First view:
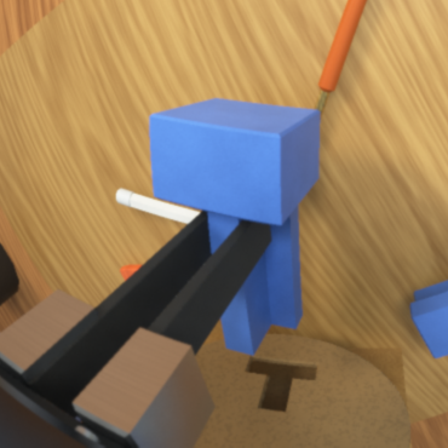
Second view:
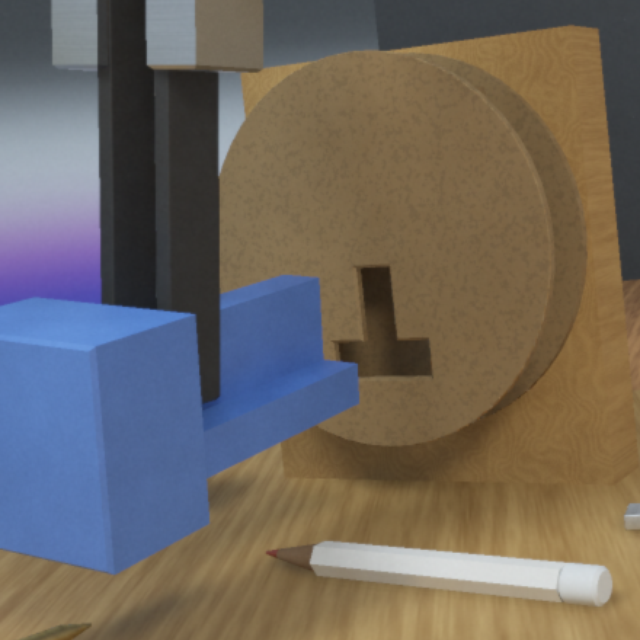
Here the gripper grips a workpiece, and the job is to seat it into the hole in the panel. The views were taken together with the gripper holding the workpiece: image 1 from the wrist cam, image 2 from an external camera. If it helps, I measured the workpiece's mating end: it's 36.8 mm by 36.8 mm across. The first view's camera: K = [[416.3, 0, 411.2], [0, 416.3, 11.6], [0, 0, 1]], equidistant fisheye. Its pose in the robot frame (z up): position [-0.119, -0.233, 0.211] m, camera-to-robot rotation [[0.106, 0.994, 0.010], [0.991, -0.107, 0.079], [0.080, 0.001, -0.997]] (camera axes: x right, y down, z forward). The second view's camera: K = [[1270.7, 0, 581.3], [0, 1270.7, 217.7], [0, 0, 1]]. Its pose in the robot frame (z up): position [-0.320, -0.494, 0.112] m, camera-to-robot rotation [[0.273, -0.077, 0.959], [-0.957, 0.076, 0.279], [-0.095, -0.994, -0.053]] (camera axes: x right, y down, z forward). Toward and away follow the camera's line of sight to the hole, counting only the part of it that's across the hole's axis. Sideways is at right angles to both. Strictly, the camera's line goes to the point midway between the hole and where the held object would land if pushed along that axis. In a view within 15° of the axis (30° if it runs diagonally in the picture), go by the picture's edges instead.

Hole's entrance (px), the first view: (278, 383)
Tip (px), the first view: (254, 330)
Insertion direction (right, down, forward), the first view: [-0.03, 1.00, 0.00]
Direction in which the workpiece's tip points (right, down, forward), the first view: [-0.05, 1.00, -0.07]
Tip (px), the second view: (306, 335)
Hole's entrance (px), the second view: (376, 323)
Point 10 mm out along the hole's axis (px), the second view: (359, 328)
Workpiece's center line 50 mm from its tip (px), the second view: (190, 381)
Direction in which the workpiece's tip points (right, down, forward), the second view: [0.42, -0.15, 0.89]
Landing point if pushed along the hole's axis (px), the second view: (388, 312)
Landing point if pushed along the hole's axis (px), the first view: (268, 386)
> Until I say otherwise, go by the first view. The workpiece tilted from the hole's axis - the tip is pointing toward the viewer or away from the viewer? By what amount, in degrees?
Toward, 3°
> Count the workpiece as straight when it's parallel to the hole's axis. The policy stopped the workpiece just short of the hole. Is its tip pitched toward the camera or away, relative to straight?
Its tip is pitched toward the camera.
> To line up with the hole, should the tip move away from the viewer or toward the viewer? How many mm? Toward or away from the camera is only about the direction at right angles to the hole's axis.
Away, 1.5 mm
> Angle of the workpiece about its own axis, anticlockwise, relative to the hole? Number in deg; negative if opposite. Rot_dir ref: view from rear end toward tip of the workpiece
-7
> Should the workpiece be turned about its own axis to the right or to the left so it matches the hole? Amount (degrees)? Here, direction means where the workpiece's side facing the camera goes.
Right, 7°
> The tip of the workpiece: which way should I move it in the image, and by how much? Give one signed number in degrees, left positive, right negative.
-3°
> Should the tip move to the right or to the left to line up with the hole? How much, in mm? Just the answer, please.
Right, 5.9 mm
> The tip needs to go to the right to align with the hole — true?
Yes
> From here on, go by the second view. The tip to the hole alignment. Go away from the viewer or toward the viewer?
Away
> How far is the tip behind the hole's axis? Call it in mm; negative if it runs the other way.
-5.6
